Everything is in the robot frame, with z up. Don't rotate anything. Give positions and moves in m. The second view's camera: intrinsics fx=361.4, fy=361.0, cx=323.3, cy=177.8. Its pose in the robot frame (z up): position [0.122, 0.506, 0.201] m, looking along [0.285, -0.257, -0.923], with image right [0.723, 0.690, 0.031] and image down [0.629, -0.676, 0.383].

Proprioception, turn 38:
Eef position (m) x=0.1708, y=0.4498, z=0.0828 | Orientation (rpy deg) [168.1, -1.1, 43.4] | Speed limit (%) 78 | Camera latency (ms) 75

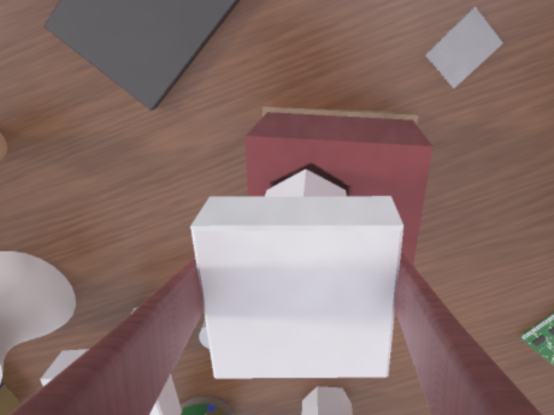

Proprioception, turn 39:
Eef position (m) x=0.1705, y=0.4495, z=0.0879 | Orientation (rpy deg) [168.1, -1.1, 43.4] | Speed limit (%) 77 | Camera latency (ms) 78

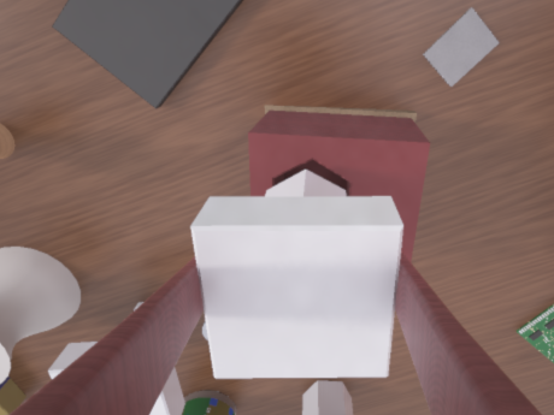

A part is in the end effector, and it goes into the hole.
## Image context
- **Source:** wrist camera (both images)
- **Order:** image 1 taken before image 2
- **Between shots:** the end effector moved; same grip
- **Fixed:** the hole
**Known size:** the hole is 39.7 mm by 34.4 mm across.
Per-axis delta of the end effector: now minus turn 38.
x=-0.0003, y=-0.0003, z=0.0051
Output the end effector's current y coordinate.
0.4495 m
